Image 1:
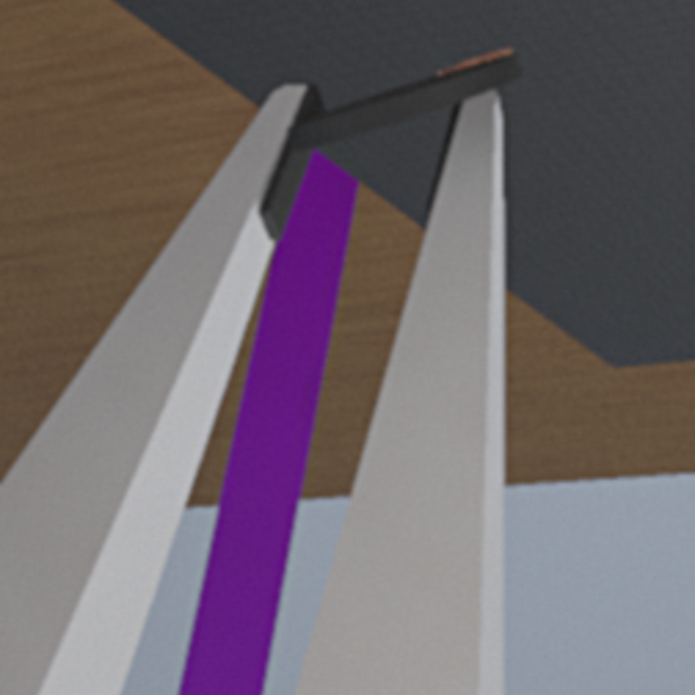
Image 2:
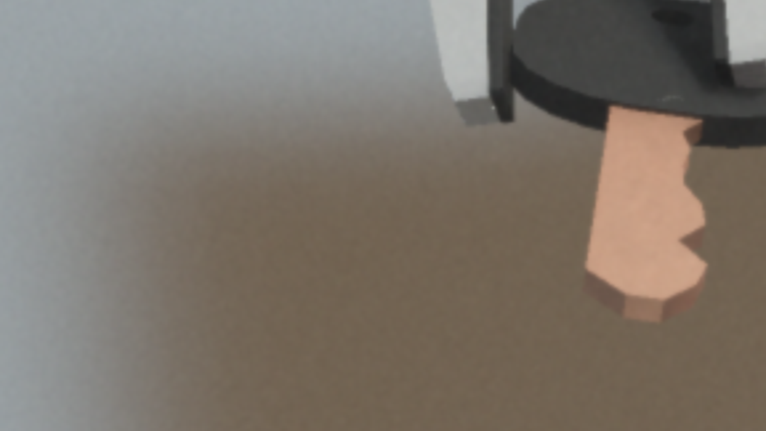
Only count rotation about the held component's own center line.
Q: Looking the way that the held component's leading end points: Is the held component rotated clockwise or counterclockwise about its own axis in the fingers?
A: Counterclockwise
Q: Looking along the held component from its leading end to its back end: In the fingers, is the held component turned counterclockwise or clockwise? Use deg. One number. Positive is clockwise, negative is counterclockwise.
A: 17
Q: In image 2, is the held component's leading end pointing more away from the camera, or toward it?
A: Toward
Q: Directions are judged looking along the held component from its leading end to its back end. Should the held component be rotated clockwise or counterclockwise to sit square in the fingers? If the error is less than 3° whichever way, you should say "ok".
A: Counterclockwise
